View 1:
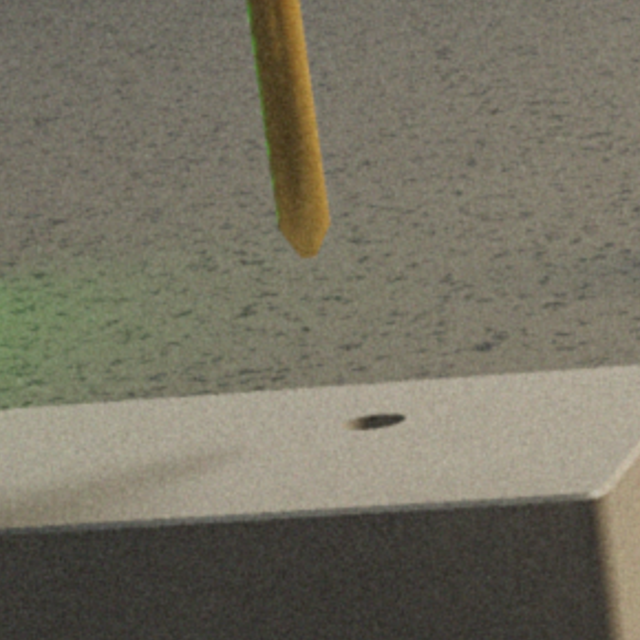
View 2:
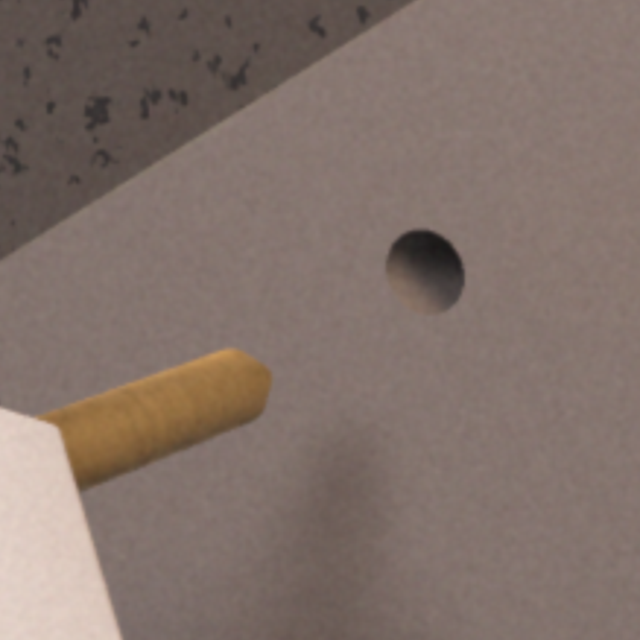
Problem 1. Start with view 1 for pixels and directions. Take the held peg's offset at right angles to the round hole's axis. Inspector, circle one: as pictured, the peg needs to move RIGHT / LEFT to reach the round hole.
Right

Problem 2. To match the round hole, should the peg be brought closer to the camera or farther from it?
Farther

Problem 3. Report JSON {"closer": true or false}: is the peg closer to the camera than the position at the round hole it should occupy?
{"closer": true}

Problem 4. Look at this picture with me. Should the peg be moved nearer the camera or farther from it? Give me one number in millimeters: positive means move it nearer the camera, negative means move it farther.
-1.5 mm
